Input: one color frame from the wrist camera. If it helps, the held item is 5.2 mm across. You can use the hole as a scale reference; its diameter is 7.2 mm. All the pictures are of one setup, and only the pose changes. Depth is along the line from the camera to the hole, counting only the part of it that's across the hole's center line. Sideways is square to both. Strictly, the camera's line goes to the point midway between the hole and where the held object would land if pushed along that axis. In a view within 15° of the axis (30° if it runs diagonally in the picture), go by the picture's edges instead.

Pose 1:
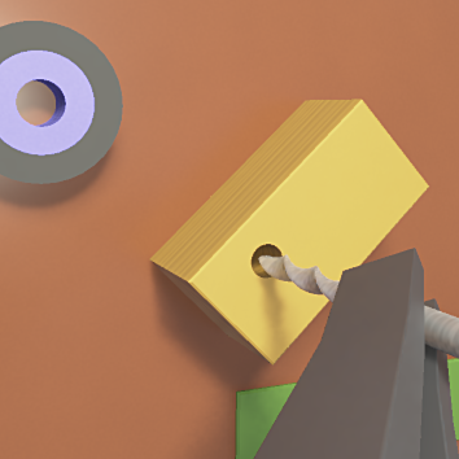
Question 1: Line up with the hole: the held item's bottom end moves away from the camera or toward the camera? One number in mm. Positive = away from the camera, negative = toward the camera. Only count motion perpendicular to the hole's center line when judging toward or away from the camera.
0
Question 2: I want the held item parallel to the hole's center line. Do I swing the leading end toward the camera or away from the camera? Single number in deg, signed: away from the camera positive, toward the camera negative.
0

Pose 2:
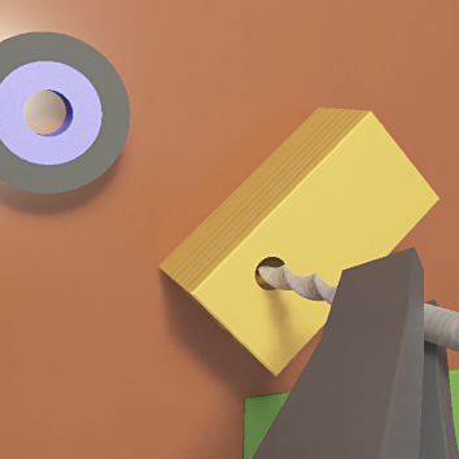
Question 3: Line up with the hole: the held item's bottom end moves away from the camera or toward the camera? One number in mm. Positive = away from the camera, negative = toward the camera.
1
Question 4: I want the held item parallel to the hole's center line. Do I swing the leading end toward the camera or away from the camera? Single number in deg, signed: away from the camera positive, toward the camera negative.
1

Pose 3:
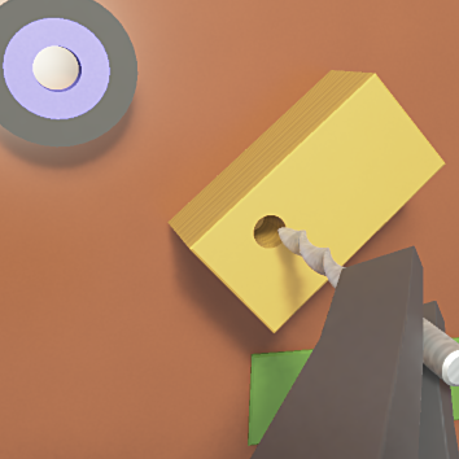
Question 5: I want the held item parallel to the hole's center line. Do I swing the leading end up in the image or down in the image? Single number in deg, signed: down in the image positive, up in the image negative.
3
